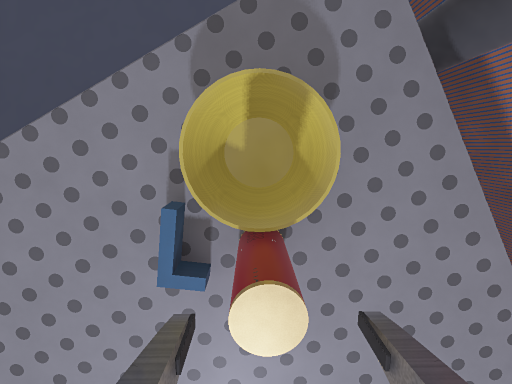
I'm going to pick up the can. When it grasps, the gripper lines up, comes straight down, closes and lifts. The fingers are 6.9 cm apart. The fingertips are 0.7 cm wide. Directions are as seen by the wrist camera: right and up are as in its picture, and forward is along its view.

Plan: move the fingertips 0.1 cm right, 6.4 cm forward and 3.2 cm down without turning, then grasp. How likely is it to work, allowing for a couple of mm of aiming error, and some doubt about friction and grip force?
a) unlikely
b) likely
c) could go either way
c

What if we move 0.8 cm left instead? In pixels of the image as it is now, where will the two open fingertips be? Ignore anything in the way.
(176, 320) and (339, 318)

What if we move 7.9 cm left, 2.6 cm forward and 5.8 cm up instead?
(56, 185) and (188, 184)

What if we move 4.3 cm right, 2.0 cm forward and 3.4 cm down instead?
(290, 368) and (427, 366)
